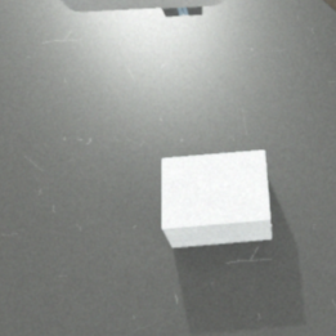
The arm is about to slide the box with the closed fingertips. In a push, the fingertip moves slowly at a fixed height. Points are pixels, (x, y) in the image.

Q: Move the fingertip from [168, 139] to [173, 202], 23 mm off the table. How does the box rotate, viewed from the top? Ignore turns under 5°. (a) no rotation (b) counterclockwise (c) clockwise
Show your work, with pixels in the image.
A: In the image, it goes mostly down.
The center of mass is at [217, 199].
The push's line passes left of the center of mass.
Pushing down, left of the center of mass, turns it counterclockwise.
Answer: b
